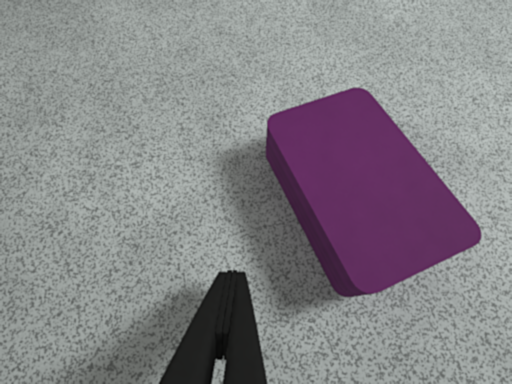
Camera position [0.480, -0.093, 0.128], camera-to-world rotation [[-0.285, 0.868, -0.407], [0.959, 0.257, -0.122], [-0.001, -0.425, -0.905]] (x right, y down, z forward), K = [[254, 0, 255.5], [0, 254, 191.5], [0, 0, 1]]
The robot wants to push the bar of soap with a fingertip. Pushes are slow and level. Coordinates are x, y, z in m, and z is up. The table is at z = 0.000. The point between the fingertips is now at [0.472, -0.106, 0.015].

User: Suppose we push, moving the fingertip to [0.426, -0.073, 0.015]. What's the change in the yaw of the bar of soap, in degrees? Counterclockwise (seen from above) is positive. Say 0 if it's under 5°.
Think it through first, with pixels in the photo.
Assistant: The push goes from [232, 280] to [328, 203].
In the photo, it goes mostly right.
The center of mass is at [352, 184].
The push's line passes through the center of mass.
Pushing right, through the center of mass, slides it with almost no turn.
Answer: 0

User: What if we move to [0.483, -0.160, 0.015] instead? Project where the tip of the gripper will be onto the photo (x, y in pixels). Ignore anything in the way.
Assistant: [106, 268]

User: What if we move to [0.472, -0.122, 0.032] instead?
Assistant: [187, 262]

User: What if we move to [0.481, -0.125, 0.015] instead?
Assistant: [182, 290]

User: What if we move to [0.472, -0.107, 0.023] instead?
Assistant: [230, 278]

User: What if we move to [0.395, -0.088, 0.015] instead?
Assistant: [310, 145]

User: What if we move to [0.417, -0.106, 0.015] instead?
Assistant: [267, 171]
